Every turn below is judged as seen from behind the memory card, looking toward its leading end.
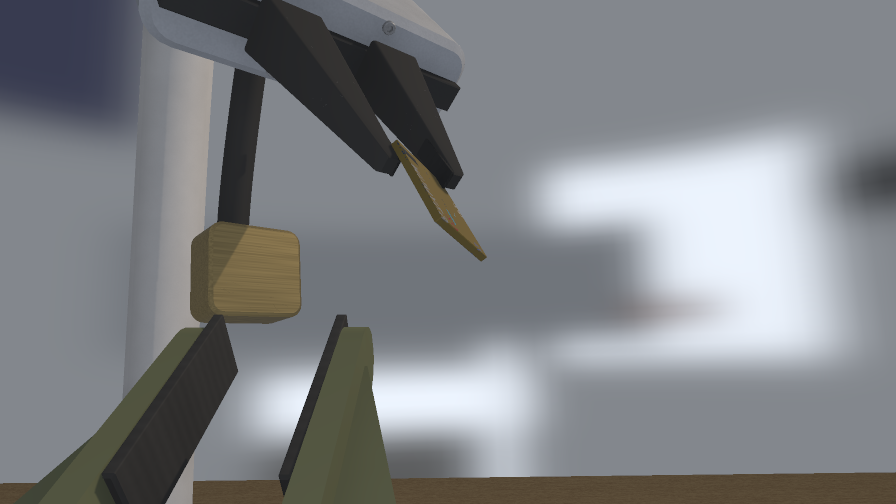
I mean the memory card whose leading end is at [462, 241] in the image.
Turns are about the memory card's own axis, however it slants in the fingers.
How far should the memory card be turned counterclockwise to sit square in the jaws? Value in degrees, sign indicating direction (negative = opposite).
-23
